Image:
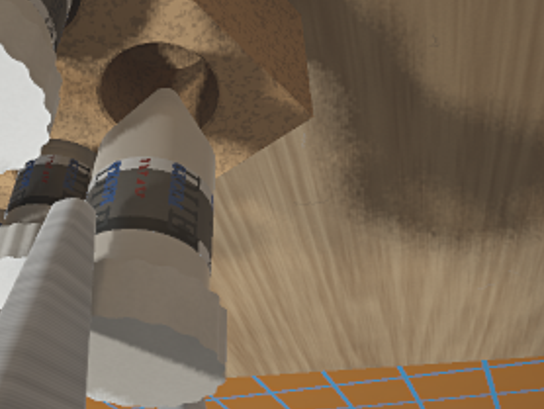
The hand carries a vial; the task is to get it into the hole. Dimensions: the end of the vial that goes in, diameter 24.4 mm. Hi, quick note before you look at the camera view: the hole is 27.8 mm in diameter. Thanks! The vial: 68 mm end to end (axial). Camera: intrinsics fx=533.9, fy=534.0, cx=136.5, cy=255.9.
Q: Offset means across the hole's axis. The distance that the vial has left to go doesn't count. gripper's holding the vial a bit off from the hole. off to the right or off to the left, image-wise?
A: to the right

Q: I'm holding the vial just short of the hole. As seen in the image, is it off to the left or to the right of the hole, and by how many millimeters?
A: To the right, 1.7 mm

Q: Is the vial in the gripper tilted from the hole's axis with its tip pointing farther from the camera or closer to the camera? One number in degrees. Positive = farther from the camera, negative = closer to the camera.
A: 3
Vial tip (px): (165, 99)
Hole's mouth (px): (158, 98)
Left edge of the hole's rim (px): (99, 91)
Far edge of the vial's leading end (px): (164, 109)
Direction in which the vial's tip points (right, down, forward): [0.12, -0.79, 0.60]
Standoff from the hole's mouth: 1.2 mm
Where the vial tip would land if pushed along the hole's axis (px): (166, 95)
